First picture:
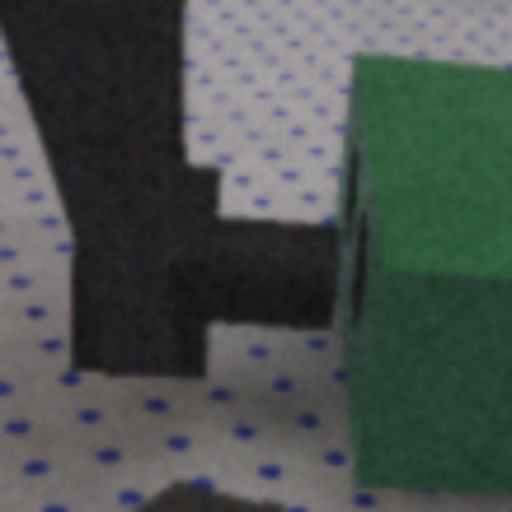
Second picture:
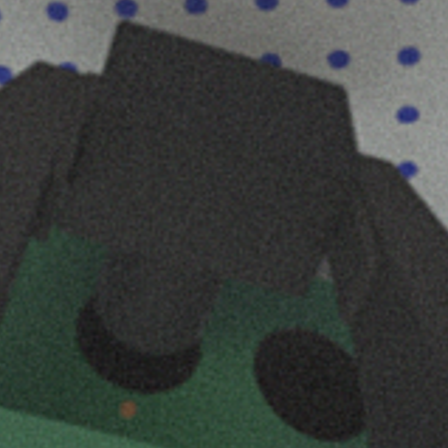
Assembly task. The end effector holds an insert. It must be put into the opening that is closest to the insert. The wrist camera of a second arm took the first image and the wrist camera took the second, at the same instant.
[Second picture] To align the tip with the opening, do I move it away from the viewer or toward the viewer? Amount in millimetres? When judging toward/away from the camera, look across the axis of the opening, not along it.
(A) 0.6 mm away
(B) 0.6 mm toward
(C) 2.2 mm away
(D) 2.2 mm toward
D
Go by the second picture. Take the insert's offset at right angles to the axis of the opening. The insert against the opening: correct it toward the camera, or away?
toward the camera
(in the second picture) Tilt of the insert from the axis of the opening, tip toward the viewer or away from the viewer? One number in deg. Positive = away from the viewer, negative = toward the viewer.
0
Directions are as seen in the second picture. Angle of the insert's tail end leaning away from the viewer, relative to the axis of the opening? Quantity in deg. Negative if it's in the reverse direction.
0
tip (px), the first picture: [334, 278]
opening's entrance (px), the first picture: [359, 269]
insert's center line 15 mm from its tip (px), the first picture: [241, 271]
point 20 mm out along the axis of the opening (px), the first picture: [235, 260]
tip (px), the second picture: [150, 305]
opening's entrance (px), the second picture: [139, 334]
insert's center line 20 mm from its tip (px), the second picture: [188, 205]
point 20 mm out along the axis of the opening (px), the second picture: [176, 235]
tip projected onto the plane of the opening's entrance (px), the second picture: [143, 323]
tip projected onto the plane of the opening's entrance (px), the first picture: [358, 280]
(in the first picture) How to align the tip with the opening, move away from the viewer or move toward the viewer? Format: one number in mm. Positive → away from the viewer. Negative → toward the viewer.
-1.3
